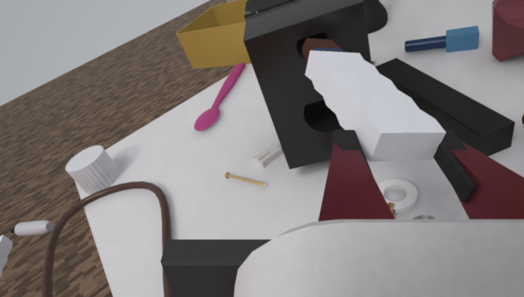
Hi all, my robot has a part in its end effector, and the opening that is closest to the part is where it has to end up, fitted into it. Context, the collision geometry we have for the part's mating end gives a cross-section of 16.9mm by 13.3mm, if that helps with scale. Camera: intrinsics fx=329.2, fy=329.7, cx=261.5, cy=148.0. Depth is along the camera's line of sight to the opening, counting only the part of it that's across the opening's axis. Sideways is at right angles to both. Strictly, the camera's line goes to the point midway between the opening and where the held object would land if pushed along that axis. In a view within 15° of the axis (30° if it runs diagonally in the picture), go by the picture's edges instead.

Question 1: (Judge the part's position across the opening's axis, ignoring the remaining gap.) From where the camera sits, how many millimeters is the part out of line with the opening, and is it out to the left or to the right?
2 mm, to the right
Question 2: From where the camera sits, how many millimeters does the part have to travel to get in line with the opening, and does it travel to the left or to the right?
2 mm, to the left
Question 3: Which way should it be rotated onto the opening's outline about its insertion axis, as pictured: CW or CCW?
CCW
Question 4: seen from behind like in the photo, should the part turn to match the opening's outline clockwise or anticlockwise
anticlockwise
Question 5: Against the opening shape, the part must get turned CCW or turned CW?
CCW
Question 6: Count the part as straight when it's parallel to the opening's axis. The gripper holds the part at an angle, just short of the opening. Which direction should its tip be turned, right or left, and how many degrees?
Right, 10 degrees
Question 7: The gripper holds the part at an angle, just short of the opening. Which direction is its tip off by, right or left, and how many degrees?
Left, 10 degrees
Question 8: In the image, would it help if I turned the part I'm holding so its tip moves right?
Yes
